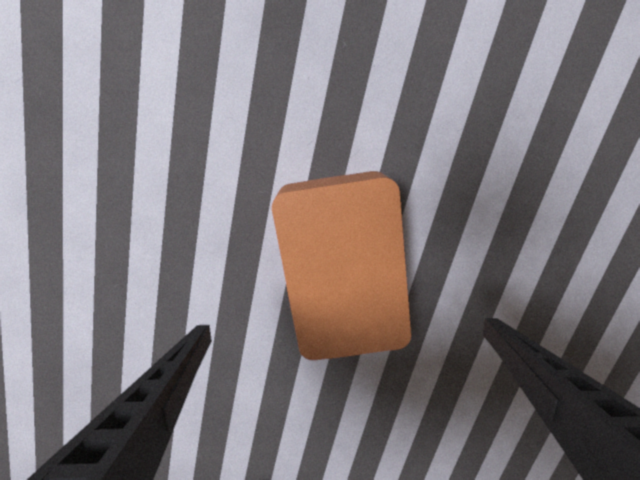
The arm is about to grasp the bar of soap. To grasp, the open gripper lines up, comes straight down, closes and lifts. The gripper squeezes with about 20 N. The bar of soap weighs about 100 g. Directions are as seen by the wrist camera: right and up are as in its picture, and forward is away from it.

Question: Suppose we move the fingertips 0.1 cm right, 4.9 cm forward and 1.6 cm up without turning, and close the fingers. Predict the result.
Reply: It's held firmly, and lifts cleanly.

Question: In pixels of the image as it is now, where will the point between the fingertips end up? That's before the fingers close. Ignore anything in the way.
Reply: [341, 270]
